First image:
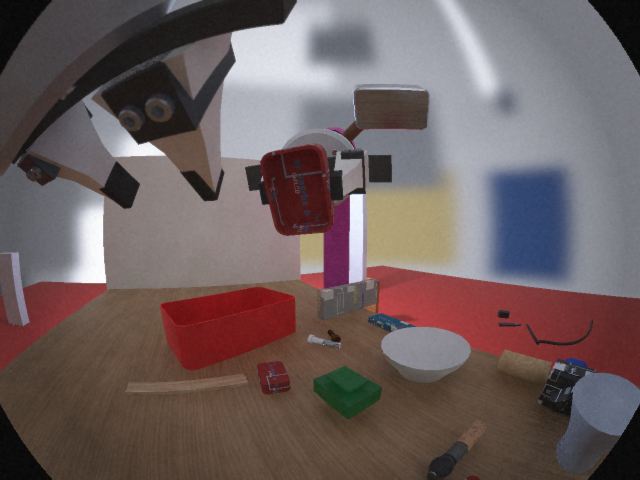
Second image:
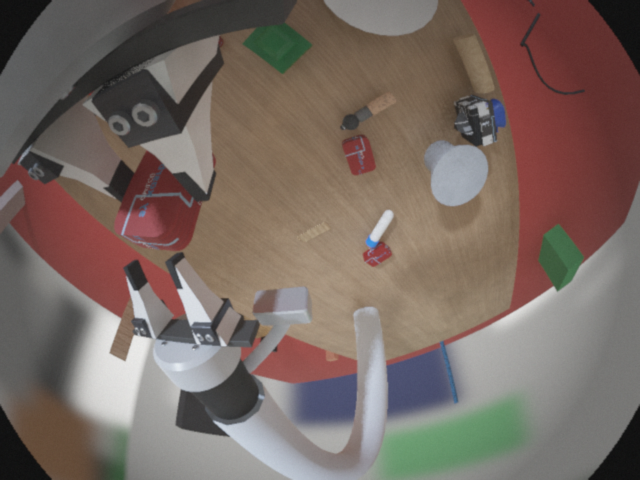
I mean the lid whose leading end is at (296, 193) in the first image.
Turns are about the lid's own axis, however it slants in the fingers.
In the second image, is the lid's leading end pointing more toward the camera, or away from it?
away

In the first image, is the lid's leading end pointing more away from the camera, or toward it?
toward

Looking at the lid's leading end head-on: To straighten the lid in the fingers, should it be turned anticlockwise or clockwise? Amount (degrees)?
clockwise, 3.4°

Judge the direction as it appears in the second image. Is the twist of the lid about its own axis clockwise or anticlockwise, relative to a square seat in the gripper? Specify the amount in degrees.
clockwise, 3.4°

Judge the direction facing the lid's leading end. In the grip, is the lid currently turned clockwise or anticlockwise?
anticlockwise
